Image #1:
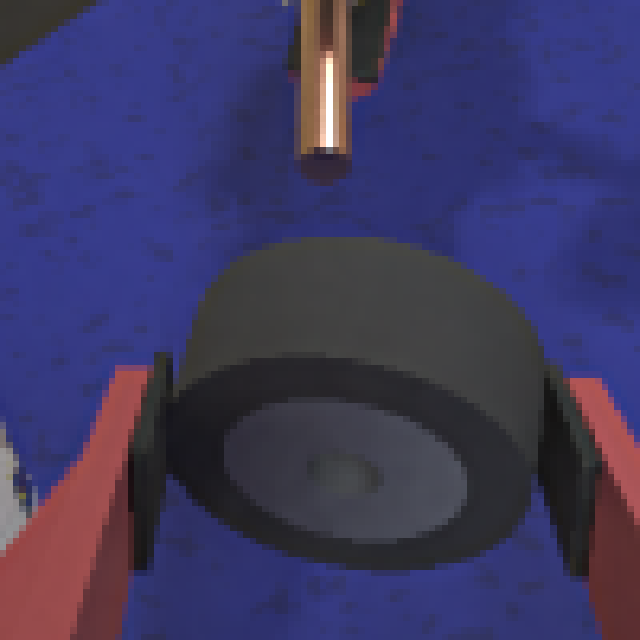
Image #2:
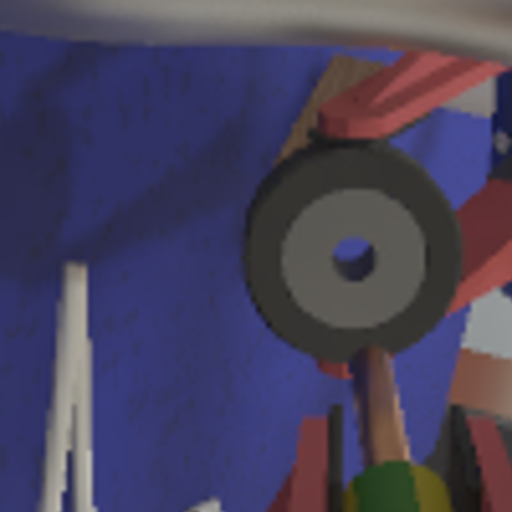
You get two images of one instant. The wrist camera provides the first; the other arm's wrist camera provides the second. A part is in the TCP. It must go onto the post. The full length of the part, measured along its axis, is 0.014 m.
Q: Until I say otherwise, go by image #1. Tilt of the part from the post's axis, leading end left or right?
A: right

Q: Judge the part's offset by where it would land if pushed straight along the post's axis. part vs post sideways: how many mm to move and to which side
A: 4.5 mm, left

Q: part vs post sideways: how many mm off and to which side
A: 4.5 mm, right

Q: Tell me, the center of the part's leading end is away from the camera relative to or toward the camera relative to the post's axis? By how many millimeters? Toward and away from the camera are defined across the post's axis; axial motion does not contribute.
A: away, 0.7 mm
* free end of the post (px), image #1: [324, 166]
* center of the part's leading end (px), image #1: [369, 351]
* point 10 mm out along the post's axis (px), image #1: [323, 236]
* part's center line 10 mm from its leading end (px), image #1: [352, 436]
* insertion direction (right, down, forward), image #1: [0.04, -0.72, 0.69]
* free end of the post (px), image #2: [369, 364]
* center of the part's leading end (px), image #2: [354, 260]
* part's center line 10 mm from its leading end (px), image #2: [349, 244]
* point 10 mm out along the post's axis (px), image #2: [363, 330]
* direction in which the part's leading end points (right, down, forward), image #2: [0.03, 0.24, -0.97]
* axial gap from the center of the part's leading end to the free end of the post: 24.3 mm
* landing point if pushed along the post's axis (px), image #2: [367, 334]
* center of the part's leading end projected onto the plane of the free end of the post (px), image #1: [366, 170]
